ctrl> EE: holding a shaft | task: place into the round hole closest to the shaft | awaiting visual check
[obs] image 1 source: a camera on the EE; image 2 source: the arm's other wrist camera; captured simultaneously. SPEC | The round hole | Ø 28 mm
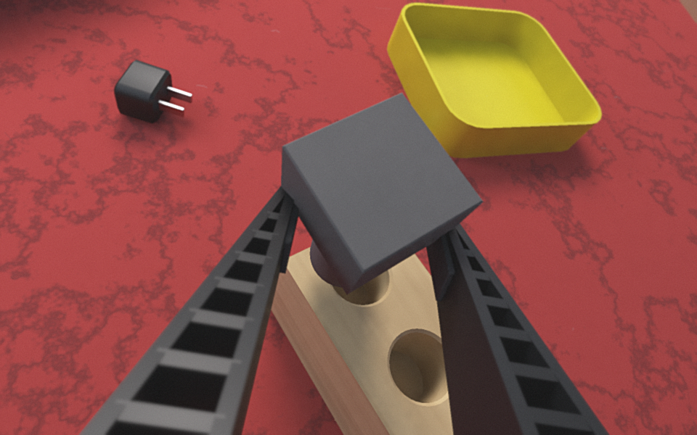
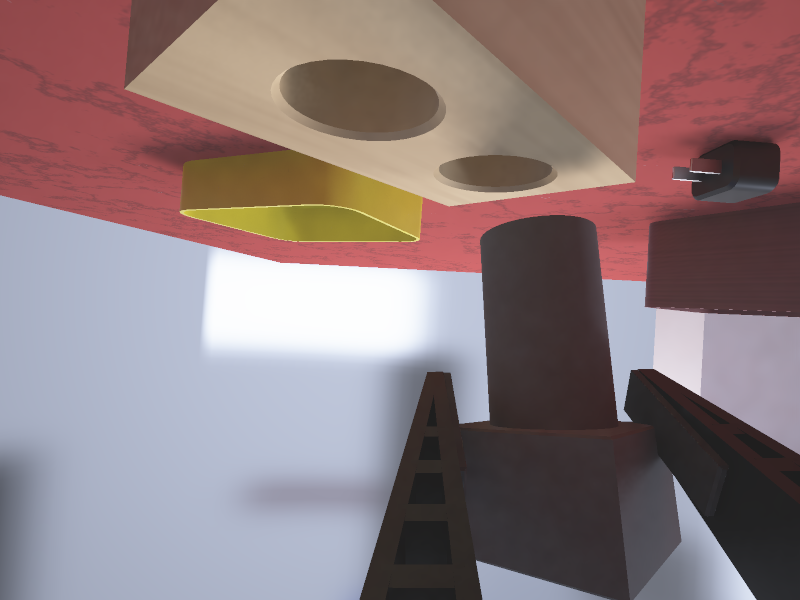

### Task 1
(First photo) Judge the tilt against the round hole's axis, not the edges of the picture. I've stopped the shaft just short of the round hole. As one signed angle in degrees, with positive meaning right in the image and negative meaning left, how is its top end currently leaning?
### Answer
-6°
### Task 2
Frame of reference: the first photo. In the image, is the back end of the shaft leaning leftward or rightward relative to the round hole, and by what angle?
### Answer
Leftward, 6°
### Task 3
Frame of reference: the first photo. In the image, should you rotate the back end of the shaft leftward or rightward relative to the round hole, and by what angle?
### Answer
Rightward, 6°
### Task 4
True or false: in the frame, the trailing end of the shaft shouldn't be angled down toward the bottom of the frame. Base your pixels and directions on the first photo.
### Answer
True
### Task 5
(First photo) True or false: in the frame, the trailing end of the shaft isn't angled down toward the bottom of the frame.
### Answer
False
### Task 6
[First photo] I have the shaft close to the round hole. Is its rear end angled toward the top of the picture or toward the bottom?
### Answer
Bottom
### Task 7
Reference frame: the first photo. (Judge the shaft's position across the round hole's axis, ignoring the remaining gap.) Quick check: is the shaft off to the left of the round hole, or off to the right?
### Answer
It's off to the left.
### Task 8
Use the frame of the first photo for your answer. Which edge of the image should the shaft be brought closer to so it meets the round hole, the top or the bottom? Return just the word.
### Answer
bottom
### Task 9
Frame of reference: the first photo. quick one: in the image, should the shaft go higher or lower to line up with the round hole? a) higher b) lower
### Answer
b
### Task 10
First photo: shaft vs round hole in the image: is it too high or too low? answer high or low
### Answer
high
